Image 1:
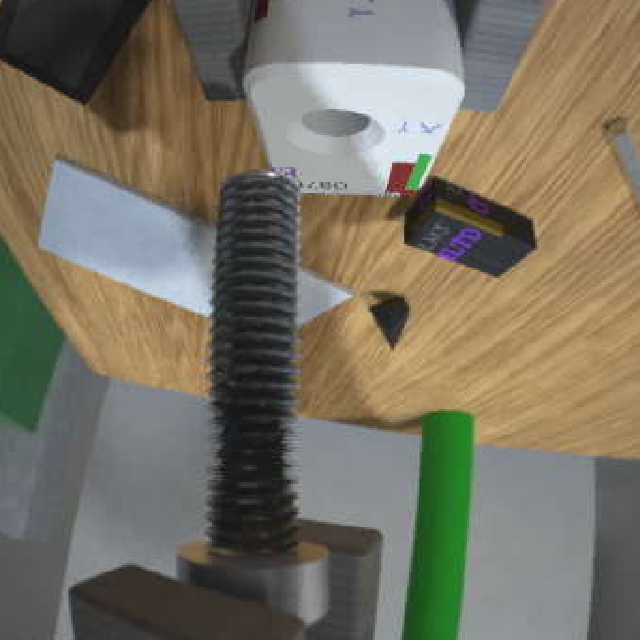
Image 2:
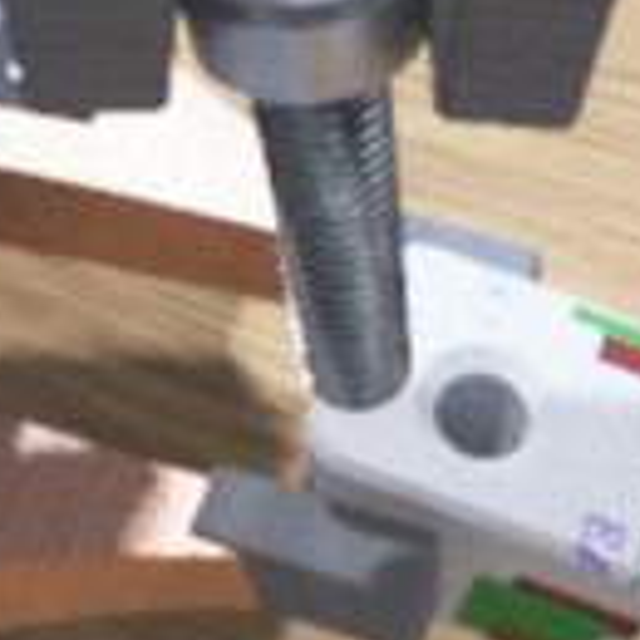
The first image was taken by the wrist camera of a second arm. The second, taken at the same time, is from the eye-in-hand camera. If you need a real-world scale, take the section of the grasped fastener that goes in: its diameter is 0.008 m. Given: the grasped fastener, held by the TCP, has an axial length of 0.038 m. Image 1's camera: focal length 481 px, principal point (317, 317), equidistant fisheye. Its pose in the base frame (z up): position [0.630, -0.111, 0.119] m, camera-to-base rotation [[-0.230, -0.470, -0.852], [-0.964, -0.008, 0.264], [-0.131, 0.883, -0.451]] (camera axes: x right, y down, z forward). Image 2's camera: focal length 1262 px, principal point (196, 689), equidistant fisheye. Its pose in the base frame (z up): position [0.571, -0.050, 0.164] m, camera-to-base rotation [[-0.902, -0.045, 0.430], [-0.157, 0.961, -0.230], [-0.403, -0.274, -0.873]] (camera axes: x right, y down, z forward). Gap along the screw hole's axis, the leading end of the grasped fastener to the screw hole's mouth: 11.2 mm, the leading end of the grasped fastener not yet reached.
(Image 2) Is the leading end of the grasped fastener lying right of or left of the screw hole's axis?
left
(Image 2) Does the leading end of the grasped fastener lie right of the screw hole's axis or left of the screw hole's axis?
left
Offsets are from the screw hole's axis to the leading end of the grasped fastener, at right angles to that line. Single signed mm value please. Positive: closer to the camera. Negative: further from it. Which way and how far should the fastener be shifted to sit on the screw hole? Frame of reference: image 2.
-5.9
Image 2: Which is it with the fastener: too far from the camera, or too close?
Too close to the camera, 5.9 mm.
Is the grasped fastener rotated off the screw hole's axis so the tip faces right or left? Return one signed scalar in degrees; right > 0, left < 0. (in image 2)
9
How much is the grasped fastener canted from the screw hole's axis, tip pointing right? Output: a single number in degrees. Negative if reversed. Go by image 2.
9
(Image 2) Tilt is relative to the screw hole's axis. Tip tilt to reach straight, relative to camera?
4° away from the camera.
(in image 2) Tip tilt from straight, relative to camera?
4° toward the camera.
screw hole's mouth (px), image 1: (335, 134)
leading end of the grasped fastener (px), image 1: (260, 189)
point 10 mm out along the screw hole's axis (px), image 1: (332, 211)
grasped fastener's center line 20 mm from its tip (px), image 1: (252, 403)
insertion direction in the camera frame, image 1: [0.04, -0.99, 0.11]
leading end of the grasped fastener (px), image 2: (358, 369)
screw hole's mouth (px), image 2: (485, 406)
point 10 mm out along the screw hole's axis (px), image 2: (507, 346)
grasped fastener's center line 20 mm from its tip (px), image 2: (333, 180)
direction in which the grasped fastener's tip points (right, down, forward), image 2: [0.18, 0.34, 0.92]
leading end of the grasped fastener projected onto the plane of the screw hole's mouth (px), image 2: (348, 435)
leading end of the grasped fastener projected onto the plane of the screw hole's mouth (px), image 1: (268, 91)
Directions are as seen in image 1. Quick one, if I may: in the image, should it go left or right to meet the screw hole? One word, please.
right
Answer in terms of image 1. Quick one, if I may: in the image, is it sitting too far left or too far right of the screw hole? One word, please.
left
